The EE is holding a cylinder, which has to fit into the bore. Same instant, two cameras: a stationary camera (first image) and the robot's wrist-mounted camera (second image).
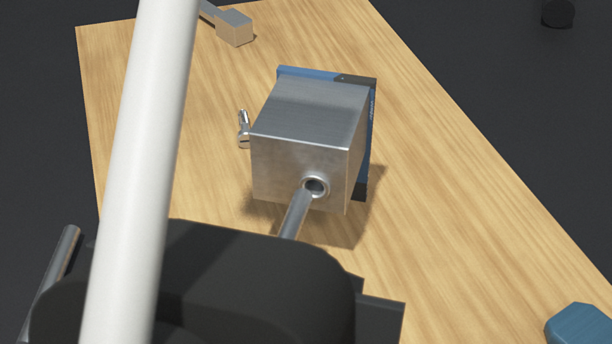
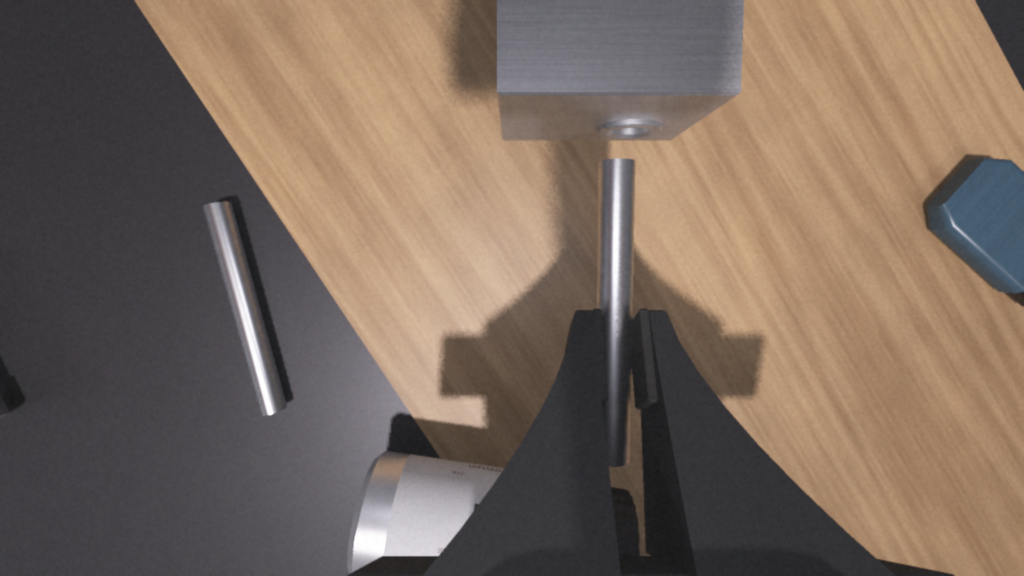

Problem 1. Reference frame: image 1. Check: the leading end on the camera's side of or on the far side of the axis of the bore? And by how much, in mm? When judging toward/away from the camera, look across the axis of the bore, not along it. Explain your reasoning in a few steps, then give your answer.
Image 1: leading end at [303, 195], bore at [313, 188]
Image 2: leading end at [616, 161], bore at [629, 133]
Let g be the gap along the axis, d the offset away from image 1's camera, and s the offset to the right in image 1
s ≈ -3.0 mm
In image 1 it looks 4.2 mm out along the axis: 0.69 g + 0.72 d + 0.01 s = 4.2
In image 2 it looks 5.8 mm out along the axis: 0.98 g + 0.19 d + 0.1 s = 5.8
Solving: g = 6.2 mm, d = -0.1 mm
Final answer: Camera's side, 0.1 mm

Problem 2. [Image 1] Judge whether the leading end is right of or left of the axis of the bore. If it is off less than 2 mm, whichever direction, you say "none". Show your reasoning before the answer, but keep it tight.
Leading end at [303, 195], bore at [313, 188]
Gap along the axis ≈ 6.3 mm
Pushed straight in, it lands at [307, 185]
Its miss has a component of 7.1 px left
Scale that way ≈ 2.34 px/mm
Offset = 7.1 / 2.34 = 3.0 mm
Final answer: Left
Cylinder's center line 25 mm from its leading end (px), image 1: [287, 236]
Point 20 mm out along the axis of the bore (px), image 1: [301, 220]
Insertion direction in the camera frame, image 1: [0.25, -0.63, 0.74]
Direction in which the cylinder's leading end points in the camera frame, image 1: [0.25, -0.63, 0.74]
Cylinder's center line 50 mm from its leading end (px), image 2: [613, 383]
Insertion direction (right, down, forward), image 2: [0.00, -1.00, -0.08]
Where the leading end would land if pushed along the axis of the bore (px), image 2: [617, 132]

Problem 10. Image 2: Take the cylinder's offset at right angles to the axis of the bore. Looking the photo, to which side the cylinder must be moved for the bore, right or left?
Right

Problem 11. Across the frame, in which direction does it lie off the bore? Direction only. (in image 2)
left
